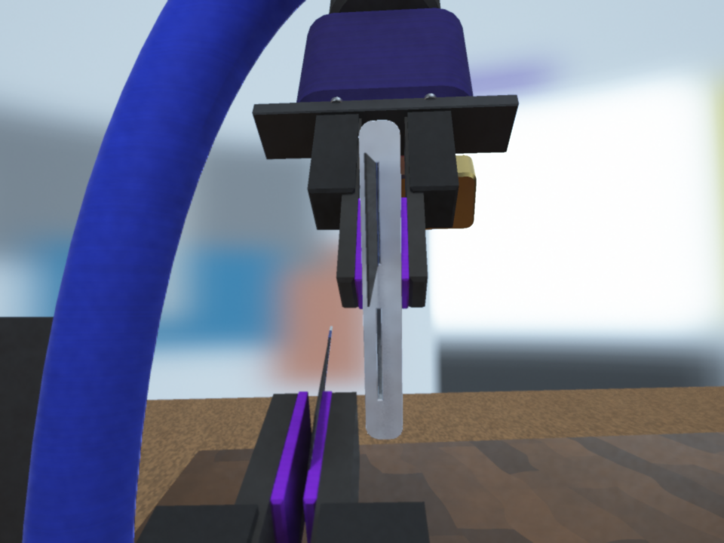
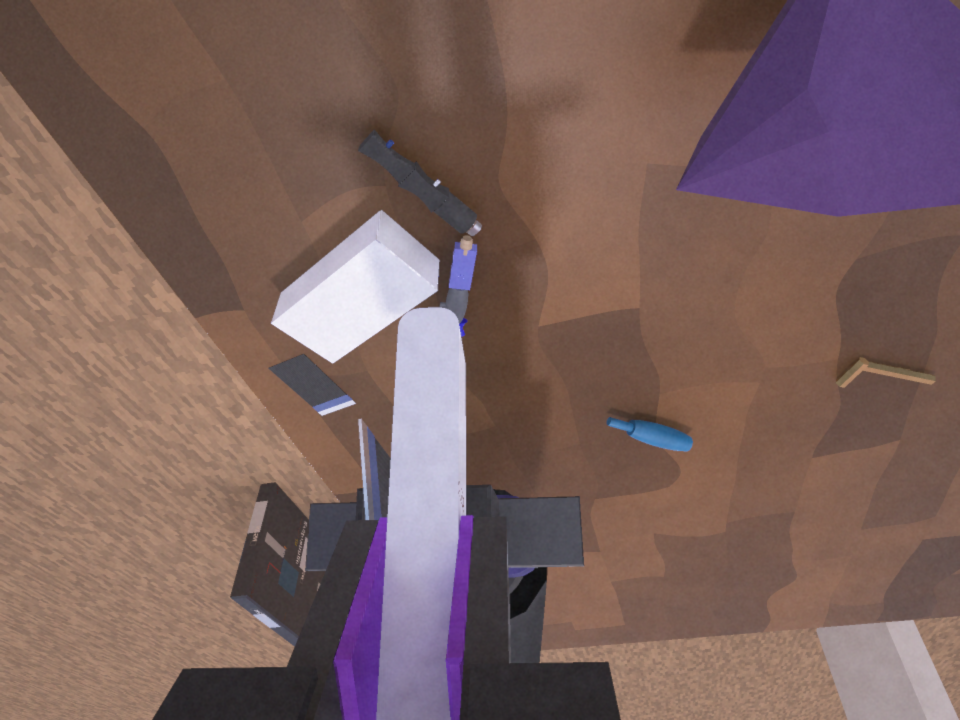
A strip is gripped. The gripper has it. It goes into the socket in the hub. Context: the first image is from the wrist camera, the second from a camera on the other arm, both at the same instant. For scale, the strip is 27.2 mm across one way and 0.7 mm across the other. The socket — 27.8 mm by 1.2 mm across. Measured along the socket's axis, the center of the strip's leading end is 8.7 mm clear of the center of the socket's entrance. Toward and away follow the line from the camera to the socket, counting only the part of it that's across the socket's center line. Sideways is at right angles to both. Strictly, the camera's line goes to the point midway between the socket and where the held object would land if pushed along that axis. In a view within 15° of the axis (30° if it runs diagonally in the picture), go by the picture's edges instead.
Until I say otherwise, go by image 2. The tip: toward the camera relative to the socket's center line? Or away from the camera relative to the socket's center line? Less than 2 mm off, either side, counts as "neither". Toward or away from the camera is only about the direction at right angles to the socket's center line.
away

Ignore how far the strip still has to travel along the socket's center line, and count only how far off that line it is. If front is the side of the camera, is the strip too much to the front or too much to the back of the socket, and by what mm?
Too much to the back, 9.3 mm.

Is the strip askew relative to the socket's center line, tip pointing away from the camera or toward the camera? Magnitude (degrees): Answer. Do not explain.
3.2° away

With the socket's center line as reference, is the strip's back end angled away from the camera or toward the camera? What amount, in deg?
3.2° toward

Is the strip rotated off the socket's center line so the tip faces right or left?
left

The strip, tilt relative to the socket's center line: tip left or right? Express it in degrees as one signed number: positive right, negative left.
-3.5

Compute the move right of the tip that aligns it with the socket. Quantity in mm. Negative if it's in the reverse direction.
11.4

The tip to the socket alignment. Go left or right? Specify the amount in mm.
11.4 mm right

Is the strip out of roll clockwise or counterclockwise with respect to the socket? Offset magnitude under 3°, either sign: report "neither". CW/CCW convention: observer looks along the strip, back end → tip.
clockwise

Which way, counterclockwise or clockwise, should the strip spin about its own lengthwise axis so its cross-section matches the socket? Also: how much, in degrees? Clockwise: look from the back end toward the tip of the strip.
8.7° counterclockwise

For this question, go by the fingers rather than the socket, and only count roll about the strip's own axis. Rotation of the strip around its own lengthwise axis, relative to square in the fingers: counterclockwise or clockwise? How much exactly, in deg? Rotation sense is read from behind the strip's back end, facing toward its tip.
9.4° clockwise
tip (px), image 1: (325, 373)
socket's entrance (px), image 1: (379, 355)
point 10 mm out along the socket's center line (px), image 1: (378, 368)
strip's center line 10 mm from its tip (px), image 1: (323, 388)
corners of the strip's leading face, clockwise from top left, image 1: (330, 327), (332, 328), (321, 417), (319, 417)
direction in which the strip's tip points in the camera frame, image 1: [-0.01, -0.17, 0.99]
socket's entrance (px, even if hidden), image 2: (430, 474)
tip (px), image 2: (364, 479)
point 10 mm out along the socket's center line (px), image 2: (436, 489)
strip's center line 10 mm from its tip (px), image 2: (378, 494)
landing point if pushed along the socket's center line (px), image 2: (354, 466)
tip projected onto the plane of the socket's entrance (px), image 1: (329, 361)

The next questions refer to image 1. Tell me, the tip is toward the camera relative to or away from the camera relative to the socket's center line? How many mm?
5.4 mm away

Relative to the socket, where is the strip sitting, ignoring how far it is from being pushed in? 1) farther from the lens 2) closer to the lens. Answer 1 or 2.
1

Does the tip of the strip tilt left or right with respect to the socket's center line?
left
